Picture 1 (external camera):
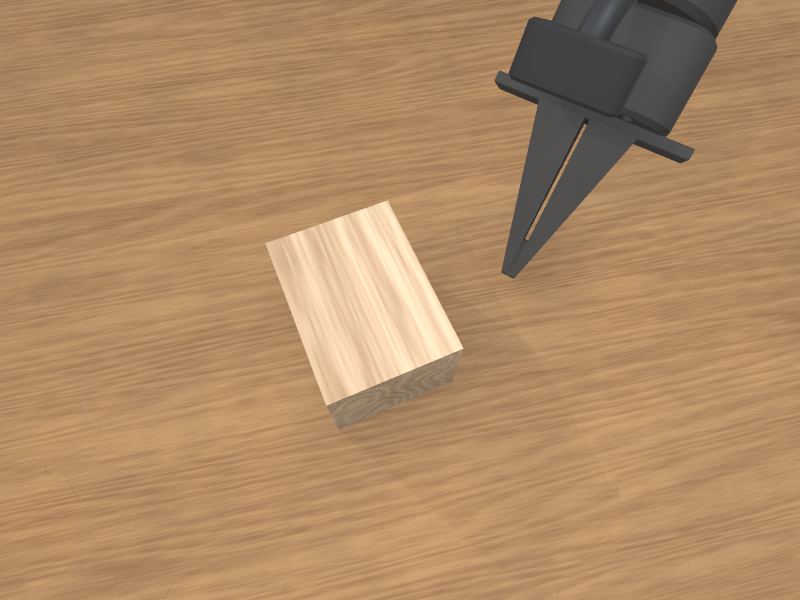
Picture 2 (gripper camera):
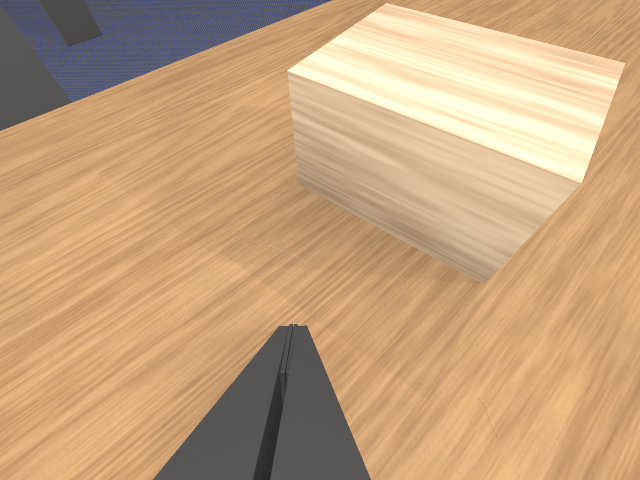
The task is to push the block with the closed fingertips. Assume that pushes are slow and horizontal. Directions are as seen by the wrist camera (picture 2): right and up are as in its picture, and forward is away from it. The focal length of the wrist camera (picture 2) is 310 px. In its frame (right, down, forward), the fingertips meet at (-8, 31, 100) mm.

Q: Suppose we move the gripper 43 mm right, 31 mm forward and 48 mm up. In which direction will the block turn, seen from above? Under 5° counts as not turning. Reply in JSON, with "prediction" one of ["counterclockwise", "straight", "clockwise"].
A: {"prediction": "straight"}

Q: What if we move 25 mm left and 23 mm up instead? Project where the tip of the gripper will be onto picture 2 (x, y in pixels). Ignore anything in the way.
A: (215, 267)

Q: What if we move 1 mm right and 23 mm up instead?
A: (296, 265)

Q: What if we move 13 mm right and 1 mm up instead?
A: (335, 333)

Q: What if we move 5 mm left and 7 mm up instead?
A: (278, 316)

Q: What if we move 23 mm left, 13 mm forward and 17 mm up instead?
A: (232, 280)
